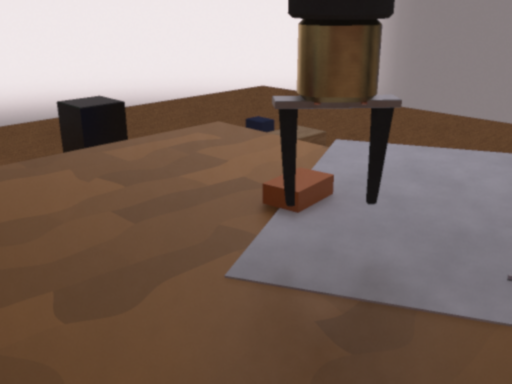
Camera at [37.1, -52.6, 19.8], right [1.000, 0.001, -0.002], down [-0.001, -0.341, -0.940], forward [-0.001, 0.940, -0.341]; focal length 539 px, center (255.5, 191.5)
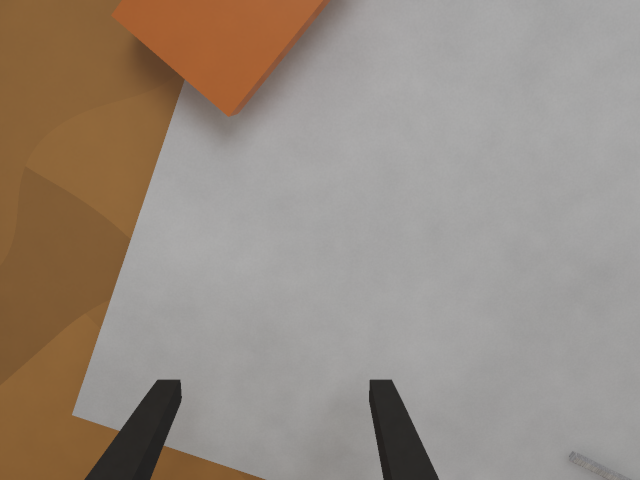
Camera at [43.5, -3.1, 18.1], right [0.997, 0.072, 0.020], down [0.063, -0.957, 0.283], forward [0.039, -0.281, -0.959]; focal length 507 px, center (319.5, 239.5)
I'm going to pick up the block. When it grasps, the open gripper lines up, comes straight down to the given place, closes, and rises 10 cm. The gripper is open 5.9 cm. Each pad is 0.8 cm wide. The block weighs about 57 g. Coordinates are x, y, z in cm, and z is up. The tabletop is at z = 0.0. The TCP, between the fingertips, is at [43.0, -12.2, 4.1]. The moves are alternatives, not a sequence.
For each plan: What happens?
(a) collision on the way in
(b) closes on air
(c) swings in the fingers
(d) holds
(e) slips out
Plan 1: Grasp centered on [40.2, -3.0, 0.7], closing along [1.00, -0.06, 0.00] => e
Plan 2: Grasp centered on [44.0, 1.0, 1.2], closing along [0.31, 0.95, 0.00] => a
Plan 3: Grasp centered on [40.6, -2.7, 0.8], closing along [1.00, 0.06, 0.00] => e
